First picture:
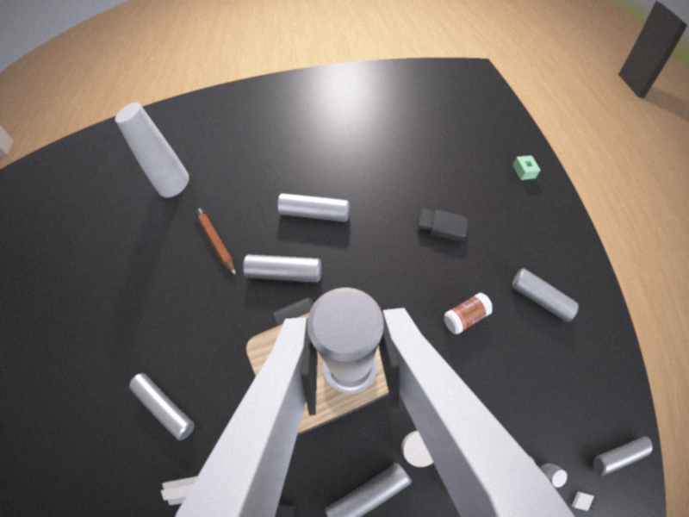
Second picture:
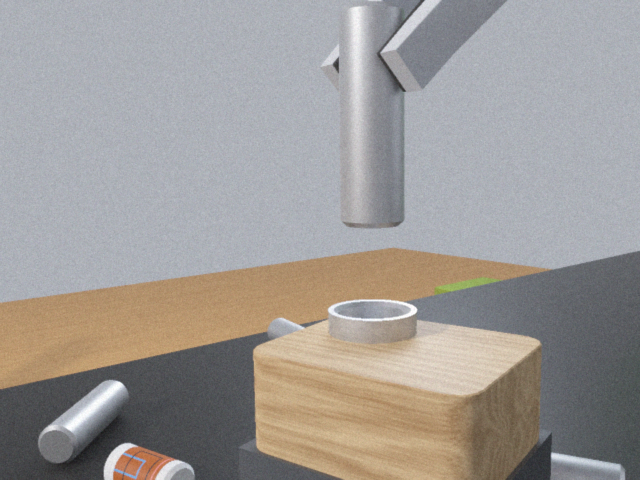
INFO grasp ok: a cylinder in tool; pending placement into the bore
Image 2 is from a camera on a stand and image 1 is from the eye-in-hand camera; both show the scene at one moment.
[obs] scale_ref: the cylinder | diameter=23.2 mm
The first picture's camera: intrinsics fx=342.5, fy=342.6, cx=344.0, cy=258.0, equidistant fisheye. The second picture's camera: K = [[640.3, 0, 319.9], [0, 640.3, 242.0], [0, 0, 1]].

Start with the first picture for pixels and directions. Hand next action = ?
It's lined up and straight, so guide it straight in.
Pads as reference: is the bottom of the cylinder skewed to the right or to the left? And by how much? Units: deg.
0°
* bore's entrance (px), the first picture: (350, 366)
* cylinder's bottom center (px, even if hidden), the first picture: (349, 359)
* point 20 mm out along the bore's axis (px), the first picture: (349, 361)
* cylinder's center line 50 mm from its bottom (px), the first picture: (347, 339)
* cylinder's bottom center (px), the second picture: (372, 225)
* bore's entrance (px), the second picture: (372, 309)
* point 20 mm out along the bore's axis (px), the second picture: (371, 256)
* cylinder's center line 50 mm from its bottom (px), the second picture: (371, 85)
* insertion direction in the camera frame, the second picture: [0.02, 0.99, 0.13]
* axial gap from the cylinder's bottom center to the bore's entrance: 31.2 mm
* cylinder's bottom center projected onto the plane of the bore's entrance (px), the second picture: (373, 309)
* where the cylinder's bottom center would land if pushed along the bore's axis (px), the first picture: (350, 367)
